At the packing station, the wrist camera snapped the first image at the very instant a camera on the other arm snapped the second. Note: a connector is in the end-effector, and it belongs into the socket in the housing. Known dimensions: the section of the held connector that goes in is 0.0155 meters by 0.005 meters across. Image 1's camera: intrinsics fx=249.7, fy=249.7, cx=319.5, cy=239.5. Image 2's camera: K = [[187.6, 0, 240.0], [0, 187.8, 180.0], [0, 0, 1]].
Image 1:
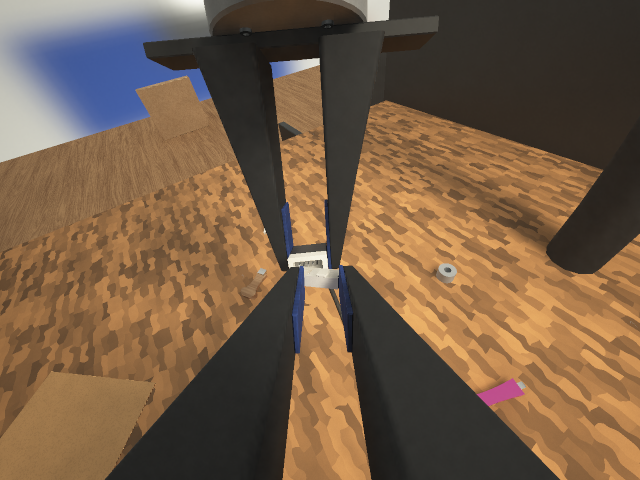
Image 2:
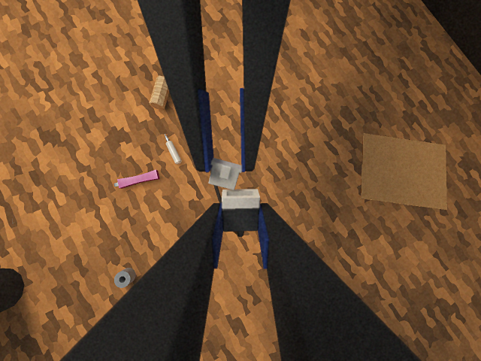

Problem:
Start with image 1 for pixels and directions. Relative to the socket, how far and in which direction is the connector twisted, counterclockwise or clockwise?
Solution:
It's twisted 5° clockwise.
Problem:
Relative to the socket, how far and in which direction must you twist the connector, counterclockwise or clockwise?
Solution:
Twist it 5° counterclockwise.
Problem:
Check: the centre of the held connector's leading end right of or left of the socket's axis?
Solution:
Right
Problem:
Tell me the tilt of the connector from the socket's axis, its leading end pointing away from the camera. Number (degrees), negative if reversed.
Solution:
3
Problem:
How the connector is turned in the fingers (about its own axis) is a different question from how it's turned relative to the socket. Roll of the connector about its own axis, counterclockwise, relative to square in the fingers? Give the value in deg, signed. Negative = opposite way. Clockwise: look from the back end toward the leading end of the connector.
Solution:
-1
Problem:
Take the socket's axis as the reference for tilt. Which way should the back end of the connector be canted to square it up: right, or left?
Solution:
It should be canted right.
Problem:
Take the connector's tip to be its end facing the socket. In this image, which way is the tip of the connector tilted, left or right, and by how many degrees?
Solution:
Right, 16 degrees
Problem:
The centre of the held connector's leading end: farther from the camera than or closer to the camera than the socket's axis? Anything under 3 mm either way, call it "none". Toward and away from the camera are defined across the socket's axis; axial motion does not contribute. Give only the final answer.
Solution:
none
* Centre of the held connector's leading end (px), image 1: (328, 273)
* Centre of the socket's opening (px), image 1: (308, 265)
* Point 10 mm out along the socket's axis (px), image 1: (306, 273)
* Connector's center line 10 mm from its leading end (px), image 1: (323, 279)
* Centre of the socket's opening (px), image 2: (240, 193)
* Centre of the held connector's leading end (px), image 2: (221, 185)
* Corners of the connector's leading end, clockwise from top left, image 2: (209, 179), (234, 186), (234, 190), (208, 183)
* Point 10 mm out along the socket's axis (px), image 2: (240, 177)
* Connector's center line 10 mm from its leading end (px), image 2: (225, 170)
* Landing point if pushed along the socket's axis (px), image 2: (222, 190)
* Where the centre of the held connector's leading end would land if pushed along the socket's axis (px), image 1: (328, 270)
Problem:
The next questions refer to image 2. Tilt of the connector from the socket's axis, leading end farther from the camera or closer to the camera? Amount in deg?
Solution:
6° farther
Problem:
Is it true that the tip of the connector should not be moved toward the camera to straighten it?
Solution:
No
